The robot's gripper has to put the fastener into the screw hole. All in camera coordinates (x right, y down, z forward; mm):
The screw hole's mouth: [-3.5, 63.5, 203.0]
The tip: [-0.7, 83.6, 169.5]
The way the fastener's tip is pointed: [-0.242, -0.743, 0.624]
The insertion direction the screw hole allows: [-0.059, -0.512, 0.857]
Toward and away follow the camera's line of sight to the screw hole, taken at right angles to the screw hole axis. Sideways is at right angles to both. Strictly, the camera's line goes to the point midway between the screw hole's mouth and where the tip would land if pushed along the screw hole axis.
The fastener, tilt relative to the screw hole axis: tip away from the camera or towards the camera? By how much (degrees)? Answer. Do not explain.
Towards, 19 degrees

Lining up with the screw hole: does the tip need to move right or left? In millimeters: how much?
Left, 1 mm

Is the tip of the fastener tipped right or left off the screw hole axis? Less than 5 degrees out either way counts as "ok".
Left
